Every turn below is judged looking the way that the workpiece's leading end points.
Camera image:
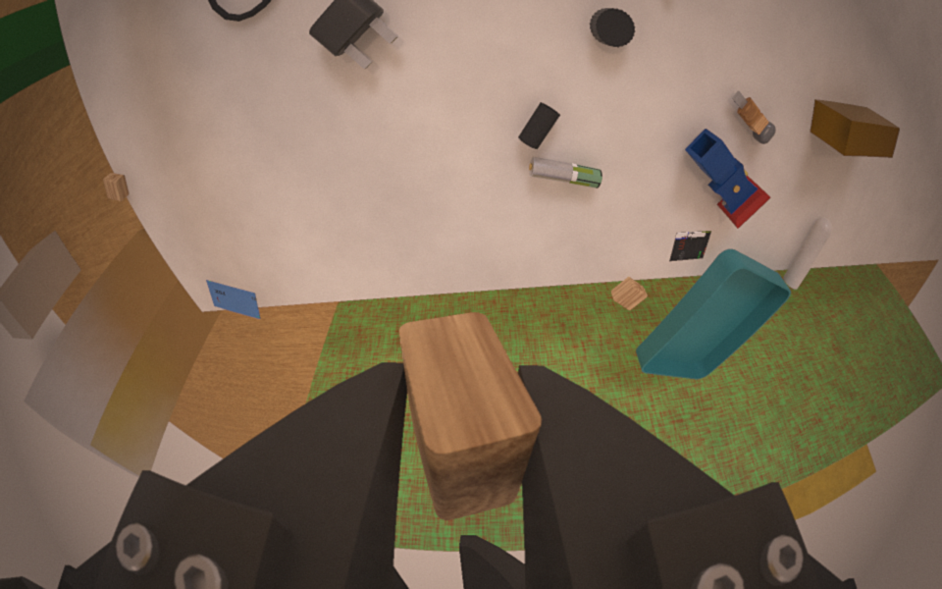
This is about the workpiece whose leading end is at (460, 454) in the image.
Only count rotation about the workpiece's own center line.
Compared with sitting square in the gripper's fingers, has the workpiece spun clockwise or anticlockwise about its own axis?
anticlockwise
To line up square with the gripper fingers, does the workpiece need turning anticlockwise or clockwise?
clockwise
